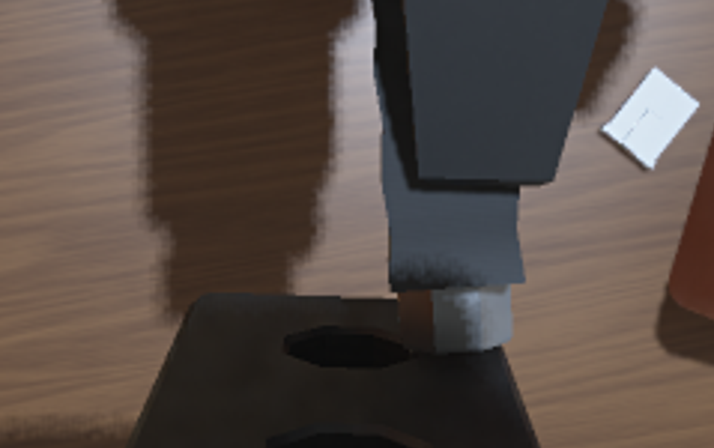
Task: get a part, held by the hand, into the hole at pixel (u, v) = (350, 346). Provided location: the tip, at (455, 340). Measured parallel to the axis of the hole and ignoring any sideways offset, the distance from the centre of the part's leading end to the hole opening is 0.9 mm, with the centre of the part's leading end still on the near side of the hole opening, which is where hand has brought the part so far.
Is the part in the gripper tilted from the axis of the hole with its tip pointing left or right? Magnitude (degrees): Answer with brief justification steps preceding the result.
Tip at (455, 340)
10 mm back along its center line: (449, 237)
If it were straight, that would be at (462, 238)
The difference has a component of 12.7 px left
At about 10.69 px/mm, that's 12.7 / 10.69 = 1.2 mm
Its tail end leans asin(1.2 / 10) = 7° that way, so its tip points right
So: Right, 7°
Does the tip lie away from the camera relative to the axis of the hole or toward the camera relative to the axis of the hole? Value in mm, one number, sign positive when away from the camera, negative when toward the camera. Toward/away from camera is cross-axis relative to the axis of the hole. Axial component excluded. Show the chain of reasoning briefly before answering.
Tip at (455, 340), hole at (350, 346)
Gap along the axis ≈ 0.9 mm
Pushed straight in, it lands at (455, 348)
Its miss has a component of 2.8 px away from the camera
Scale that way ≈ 3.21 px/mm
Offset = 2.8 / 3.21 = 0.9 mm
So: 0.9
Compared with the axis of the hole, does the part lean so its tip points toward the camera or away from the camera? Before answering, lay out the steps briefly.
Tip at (455, 340)
10 mm back along its center line: (449, 237)
If it were straight, that would be at (462, 238)
The difference has a component of 1.8 px away from the camera
At about 2.39 px/mm, that's 1.8 / 2.39 = 0.8 mm
Its tail end leans asin(0.8 / 10) = 5° that way, so its tip points toward the camera
So: Toward
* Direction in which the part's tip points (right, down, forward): [0.08, 0.97, 0.22]
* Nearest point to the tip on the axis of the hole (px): (350, 337)
